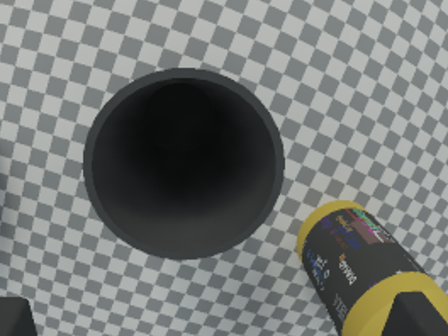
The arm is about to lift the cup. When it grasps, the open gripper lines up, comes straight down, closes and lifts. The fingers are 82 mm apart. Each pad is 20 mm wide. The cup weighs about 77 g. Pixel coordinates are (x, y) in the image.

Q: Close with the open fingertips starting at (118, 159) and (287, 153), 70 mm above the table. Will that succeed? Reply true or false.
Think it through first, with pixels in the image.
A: Way in: a finger hits the cup at (104, 210).
Answer: false
